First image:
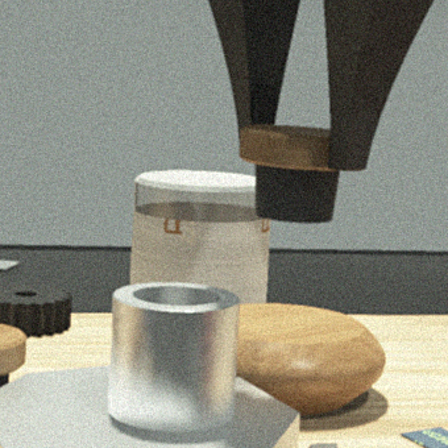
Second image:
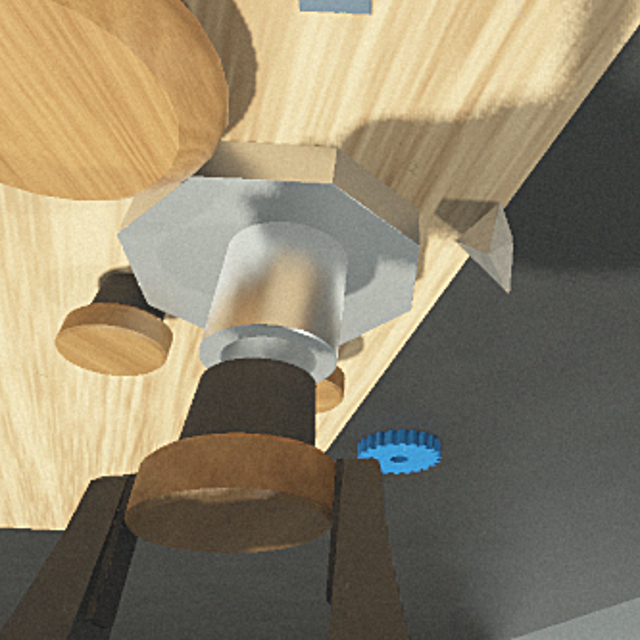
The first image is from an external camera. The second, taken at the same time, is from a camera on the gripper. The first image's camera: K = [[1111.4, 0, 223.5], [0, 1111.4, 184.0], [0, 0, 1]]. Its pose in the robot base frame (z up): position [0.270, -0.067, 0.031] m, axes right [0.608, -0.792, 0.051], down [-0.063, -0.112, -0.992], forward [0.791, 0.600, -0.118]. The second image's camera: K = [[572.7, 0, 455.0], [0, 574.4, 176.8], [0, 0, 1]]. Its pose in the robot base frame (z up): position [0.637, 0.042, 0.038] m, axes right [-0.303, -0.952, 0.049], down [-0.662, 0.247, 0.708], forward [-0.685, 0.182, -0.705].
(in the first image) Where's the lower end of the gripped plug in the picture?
[293, 216]
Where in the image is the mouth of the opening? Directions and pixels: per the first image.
[176, 295]
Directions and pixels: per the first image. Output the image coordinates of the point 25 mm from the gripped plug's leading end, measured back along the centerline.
[300, 132]
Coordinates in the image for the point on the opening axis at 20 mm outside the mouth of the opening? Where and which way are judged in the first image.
[179, 226]
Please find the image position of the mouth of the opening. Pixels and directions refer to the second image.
[269, 360]
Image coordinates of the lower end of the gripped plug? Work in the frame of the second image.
[259, 385]
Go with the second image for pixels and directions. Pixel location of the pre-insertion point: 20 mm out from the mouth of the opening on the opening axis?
[254, 436]
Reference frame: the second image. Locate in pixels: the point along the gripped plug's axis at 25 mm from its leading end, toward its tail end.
[234, 524]
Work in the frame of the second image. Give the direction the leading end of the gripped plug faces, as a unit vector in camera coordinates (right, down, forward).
[-0.07, -0.70, 0.71]
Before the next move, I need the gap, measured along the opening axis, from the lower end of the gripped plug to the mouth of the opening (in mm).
23 mm
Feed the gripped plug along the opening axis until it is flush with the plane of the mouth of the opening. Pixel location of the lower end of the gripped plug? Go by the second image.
[278, 289]
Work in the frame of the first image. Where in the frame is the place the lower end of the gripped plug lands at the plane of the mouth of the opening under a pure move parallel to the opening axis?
[289, 293]
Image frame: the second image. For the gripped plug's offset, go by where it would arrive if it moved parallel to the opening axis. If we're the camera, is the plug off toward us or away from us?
toward us
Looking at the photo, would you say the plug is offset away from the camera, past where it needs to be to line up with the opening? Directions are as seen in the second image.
No
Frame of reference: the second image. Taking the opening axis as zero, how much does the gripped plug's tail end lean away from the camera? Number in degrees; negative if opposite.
-0.5
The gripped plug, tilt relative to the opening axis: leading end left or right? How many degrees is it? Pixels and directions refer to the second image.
Left, 1.0°
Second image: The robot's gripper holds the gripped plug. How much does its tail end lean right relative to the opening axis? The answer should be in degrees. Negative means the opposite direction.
1.0
